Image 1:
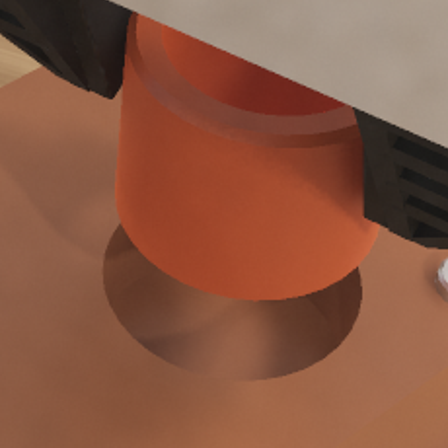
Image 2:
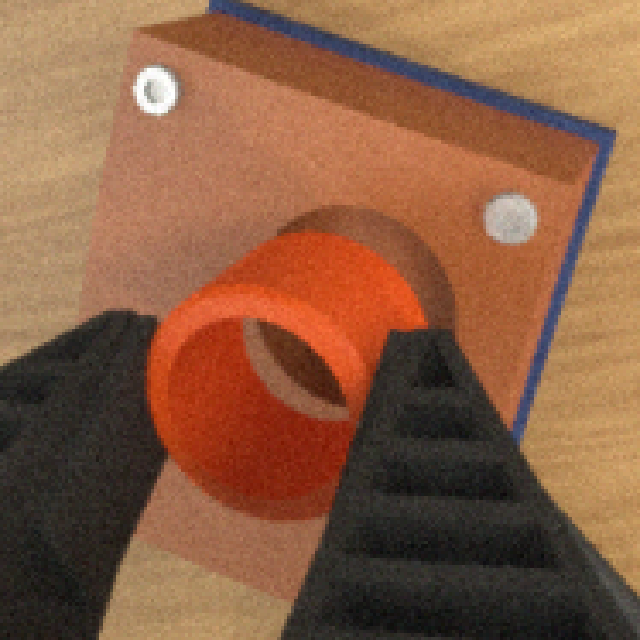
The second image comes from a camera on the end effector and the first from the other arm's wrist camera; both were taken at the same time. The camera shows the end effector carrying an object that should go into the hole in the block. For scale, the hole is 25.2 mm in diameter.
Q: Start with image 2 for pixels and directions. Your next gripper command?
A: It's lined up and straight, so guide it straight in.

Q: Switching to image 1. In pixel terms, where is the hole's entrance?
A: (231, 275)

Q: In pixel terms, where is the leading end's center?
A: (247, 197)

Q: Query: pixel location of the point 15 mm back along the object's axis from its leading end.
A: (268, 76)

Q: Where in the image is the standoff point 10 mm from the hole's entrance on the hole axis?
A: (244, 205)

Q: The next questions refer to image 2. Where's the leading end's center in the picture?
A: (322, 340)

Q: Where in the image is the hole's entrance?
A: (352, 310)

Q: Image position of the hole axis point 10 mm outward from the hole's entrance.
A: (325, 339)

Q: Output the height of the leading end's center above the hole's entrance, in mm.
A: 10.9 mm

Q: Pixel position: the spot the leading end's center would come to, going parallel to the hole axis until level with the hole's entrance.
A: (353, 308)

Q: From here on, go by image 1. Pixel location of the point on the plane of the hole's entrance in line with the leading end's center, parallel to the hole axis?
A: (233, 274)
